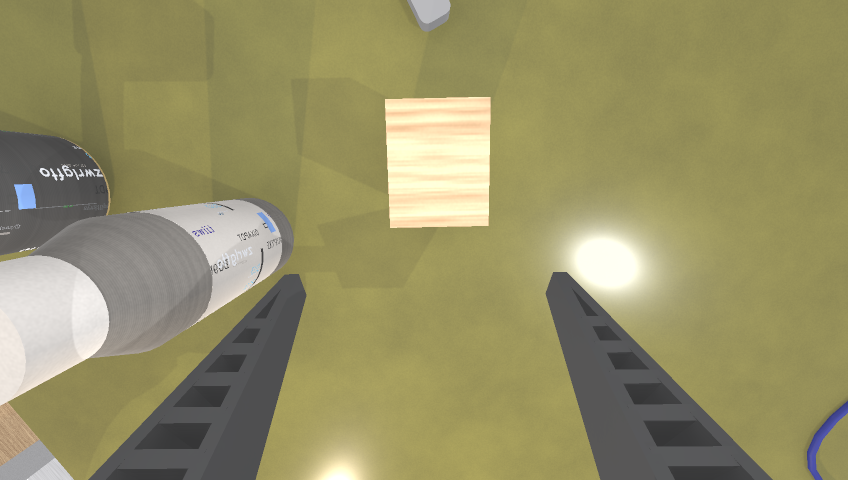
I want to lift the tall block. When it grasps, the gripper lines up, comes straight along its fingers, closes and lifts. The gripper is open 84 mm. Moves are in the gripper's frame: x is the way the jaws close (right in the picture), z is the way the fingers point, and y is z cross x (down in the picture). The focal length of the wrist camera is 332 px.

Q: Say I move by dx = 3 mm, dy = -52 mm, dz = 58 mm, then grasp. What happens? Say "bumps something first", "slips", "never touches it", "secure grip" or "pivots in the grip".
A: secure grip
